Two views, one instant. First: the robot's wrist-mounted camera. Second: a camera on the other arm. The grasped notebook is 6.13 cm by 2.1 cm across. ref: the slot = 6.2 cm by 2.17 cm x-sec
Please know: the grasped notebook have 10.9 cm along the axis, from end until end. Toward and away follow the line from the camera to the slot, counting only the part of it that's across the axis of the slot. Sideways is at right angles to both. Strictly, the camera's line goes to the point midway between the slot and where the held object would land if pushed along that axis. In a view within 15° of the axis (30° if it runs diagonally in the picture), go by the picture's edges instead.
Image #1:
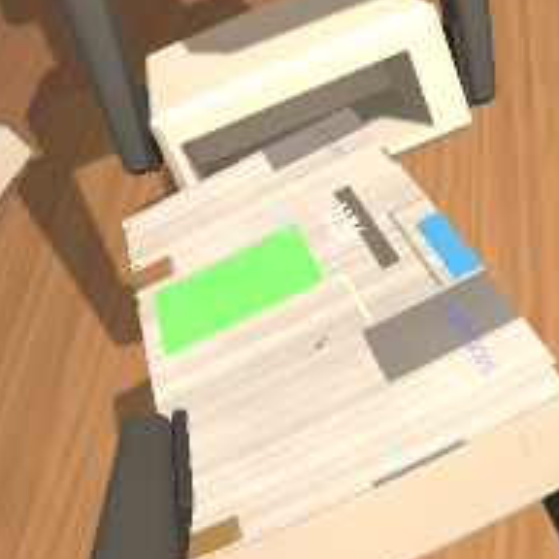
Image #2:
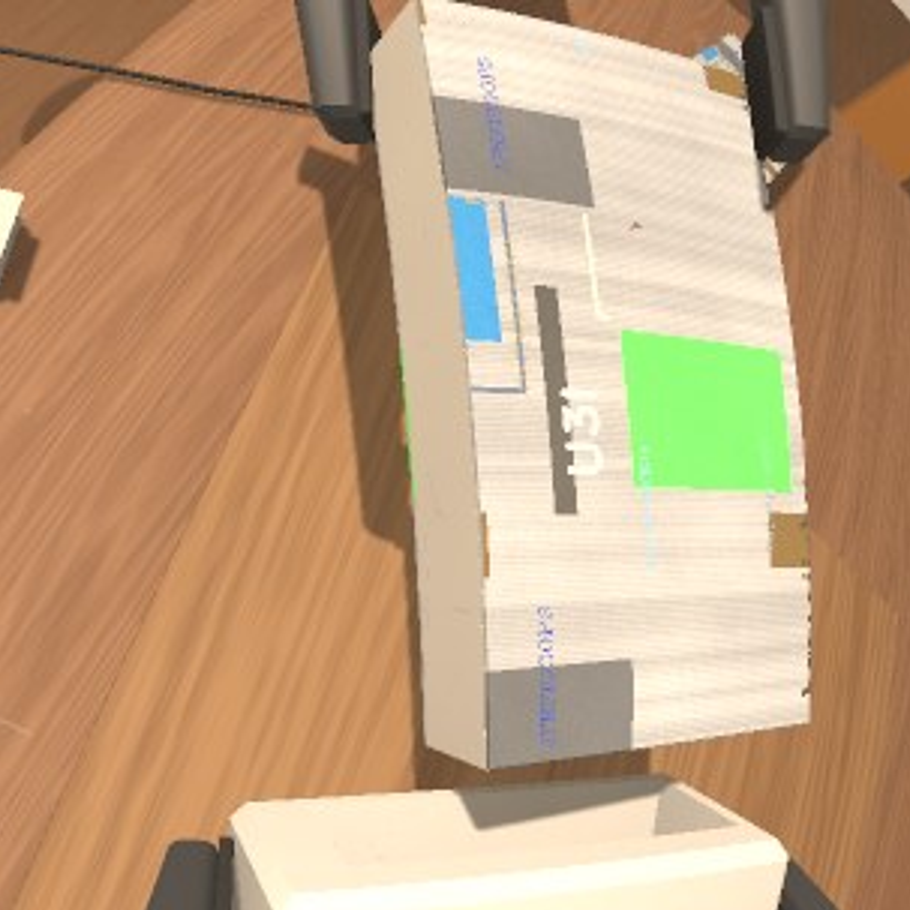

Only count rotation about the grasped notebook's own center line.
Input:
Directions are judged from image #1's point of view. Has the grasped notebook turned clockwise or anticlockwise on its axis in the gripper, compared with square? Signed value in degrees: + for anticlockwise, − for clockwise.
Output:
30
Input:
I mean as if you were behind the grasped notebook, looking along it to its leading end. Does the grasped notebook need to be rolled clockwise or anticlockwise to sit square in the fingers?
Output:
Clockwise
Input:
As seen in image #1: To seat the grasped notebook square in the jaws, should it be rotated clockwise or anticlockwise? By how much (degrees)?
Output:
30 deg clockwise
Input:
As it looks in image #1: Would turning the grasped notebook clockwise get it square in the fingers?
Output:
Yes
